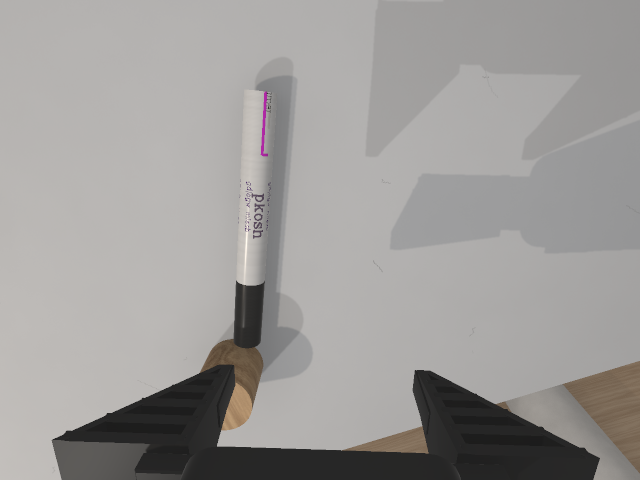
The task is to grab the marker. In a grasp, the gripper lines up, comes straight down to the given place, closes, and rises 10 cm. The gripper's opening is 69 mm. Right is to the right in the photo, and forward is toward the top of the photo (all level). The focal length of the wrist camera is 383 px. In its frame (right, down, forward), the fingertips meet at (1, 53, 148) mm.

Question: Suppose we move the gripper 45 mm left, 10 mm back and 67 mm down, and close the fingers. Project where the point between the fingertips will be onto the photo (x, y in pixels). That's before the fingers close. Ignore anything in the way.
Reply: (245, 313)

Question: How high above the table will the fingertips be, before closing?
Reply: 15 mm

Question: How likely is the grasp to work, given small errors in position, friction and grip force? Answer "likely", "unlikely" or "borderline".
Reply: unlikely
